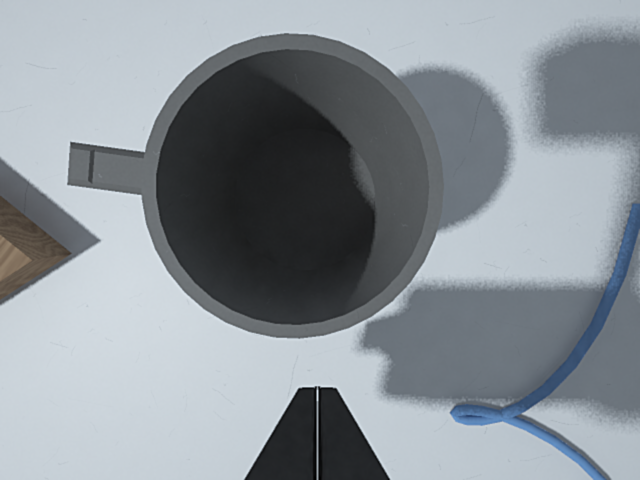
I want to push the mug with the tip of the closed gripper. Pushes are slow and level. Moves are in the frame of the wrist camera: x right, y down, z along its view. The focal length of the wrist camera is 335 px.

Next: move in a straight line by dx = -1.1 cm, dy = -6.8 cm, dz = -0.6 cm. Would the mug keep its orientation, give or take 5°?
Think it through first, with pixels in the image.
The push goes from (317, 392) to (286, 209).
In the image, it goes mostly up.
The center of mass is at (285, 196).
The push's line passes through the center of mass.
Pushing up, through the center of mass, slides it with almost no turn.
Answer: Yes

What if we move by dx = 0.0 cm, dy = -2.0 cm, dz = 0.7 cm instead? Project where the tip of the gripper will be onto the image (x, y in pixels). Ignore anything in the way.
(317, 333)

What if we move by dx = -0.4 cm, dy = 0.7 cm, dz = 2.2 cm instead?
(308, 386)

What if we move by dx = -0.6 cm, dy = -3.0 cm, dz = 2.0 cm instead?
(304, 301)
